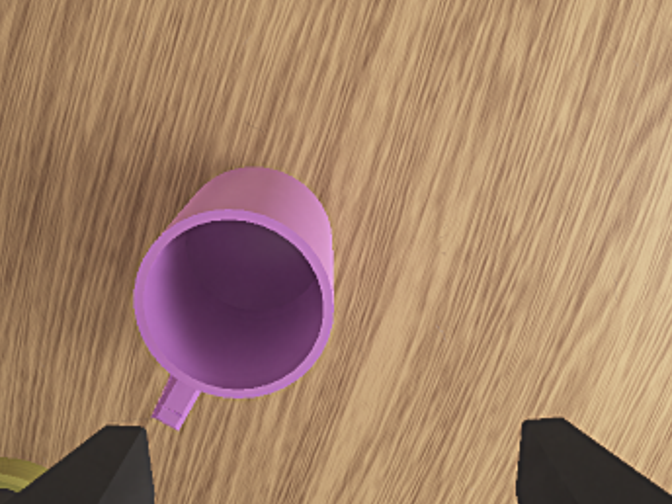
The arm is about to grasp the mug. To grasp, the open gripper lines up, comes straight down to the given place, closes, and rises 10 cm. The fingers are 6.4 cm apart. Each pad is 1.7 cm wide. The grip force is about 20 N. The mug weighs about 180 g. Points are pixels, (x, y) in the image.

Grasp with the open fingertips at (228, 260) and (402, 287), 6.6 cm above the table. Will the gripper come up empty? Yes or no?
No
